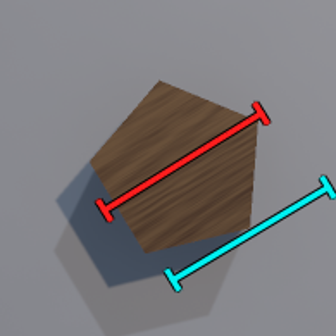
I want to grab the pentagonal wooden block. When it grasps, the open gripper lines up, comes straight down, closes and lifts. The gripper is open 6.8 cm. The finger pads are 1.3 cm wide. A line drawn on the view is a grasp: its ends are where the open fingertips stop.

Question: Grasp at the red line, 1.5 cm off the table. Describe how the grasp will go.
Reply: It's held firmly, and lifts cleanly.
